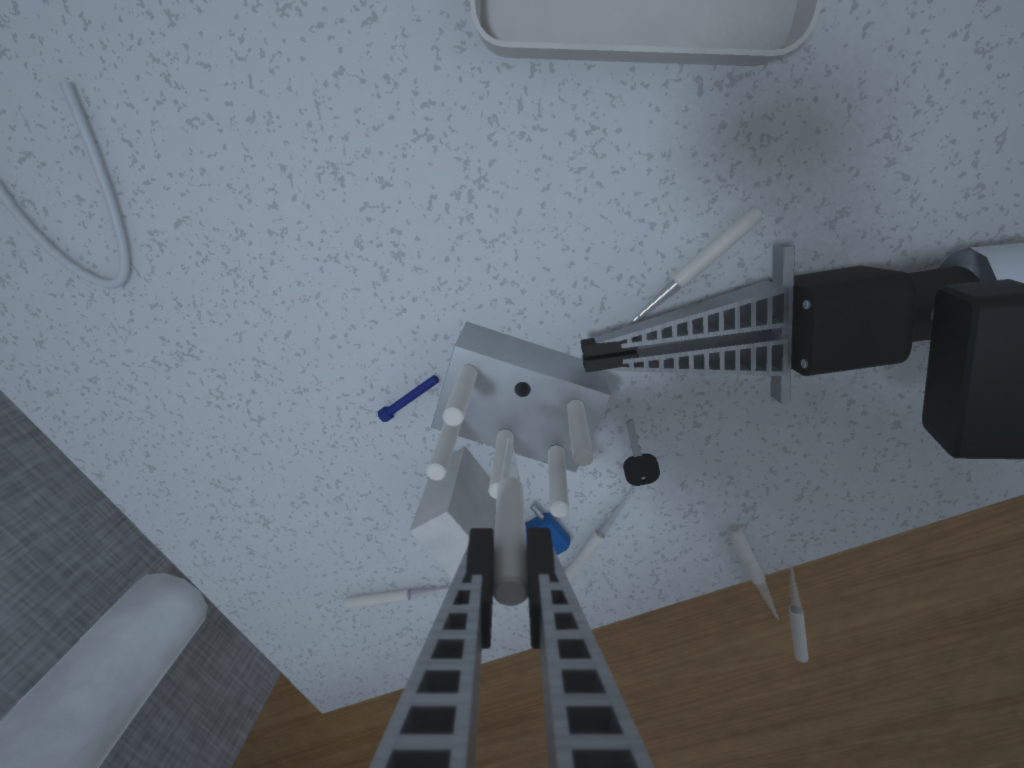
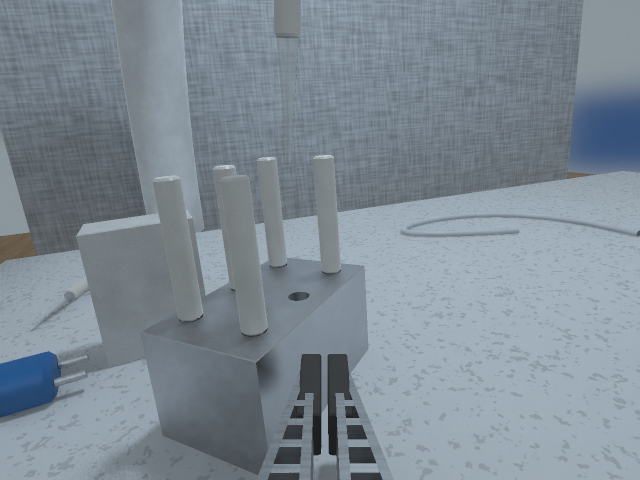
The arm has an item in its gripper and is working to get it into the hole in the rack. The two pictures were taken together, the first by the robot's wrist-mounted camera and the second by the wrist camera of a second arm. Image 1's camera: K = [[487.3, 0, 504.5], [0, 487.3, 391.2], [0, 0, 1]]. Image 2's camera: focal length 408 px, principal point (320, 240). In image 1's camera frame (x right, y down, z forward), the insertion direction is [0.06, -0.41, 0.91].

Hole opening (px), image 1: (522, 389)
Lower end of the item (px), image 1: (509, 438)
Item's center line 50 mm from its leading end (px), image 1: (510, 487)
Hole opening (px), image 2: (298, 296)
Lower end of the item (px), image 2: (288, 163)
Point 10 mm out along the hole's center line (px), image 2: (296, 276)
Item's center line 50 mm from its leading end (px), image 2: (287, 37)
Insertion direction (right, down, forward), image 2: [0.08, 0.96, 0.28]
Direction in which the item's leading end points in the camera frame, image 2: [-0.02, 0.94, 0.35]
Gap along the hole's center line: 61.3 mm
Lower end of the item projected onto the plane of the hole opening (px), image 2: (300, 292)
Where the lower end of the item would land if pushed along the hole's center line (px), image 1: (515, 389)

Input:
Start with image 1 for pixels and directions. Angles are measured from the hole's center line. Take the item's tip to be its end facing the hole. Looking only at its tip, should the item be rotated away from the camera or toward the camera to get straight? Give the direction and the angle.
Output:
Toward the camera, 6°

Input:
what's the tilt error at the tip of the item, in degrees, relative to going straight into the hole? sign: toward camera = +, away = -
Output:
-6°

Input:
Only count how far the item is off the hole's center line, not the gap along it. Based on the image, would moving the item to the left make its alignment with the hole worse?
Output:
Yes

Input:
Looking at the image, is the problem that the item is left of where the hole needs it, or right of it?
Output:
It's left of it.

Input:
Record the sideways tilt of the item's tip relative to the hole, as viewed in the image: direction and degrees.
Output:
Left, 3°

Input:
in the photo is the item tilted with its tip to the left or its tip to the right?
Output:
left

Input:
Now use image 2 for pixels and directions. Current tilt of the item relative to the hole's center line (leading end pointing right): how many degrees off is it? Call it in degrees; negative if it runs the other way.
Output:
-5

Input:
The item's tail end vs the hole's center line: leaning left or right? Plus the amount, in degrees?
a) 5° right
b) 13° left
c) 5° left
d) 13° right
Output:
a
